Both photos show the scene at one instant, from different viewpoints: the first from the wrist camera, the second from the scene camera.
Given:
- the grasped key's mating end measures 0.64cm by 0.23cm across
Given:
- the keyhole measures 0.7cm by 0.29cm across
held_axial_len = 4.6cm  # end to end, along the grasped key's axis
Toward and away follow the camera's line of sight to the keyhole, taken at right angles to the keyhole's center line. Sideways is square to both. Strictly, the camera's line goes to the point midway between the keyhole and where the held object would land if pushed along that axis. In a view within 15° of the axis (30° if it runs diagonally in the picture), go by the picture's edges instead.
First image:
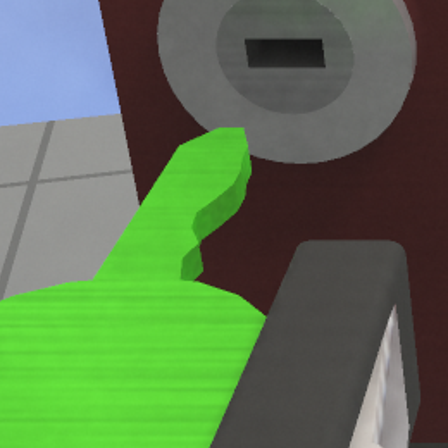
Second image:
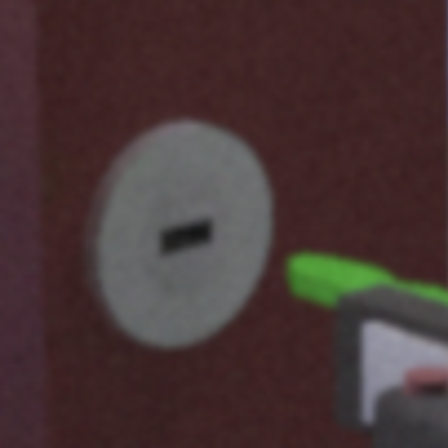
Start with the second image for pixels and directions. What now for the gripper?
It's lined up and straight, so guide it straight in.
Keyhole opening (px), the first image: (285, 53)
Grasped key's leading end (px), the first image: (233, 140)
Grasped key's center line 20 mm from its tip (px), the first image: (151, 280)
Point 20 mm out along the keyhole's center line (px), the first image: (222, 160)
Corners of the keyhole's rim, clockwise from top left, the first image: (244, 38), (322, 38), (325, 67), (248, 67)
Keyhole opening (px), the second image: (186, 236)
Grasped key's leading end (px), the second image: (298, 268)
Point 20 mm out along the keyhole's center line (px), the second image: (318, 276)
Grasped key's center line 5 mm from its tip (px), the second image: (332, 279)
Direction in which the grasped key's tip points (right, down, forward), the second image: [-0.76, -0.20, 0.62]
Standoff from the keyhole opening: 17.0 mm
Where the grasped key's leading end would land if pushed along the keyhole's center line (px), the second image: (186, 234)
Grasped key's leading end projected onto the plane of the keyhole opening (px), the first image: (285, 51)
